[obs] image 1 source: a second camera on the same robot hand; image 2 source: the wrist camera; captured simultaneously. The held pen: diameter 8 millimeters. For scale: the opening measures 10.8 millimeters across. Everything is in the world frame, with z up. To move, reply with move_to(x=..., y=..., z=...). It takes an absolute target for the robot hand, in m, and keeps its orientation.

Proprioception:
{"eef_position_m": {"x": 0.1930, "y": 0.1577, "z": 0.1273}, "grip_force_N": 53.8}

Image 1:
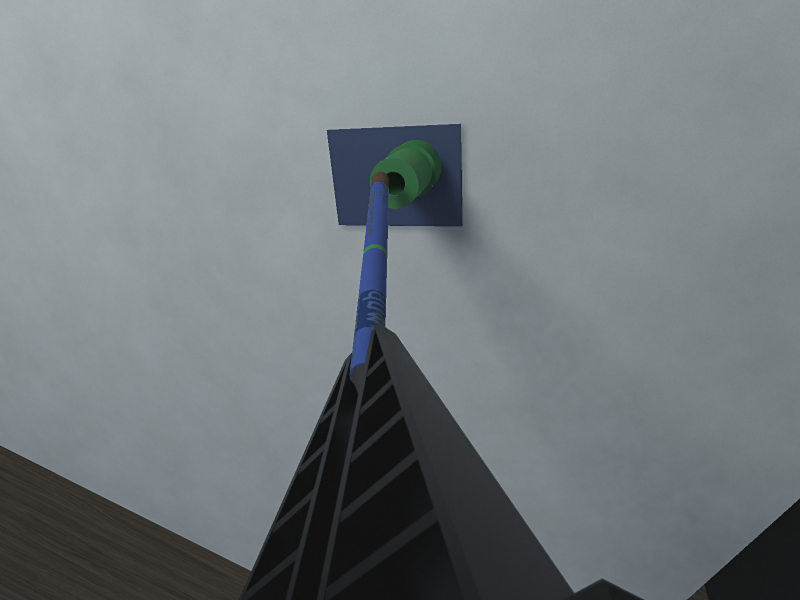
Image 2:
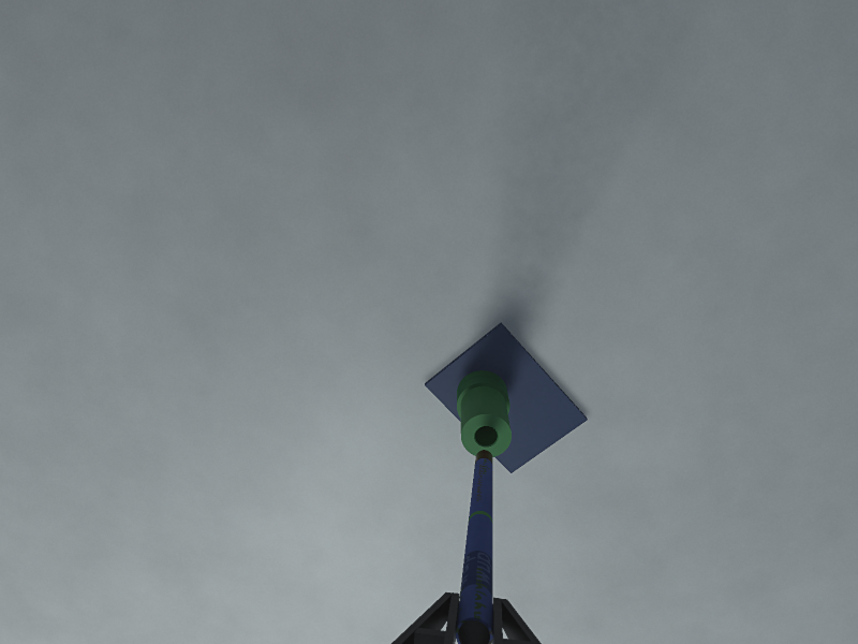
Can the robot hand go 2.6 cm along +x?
move_to(x=0.2190, y=0.1577, z=0.1273)
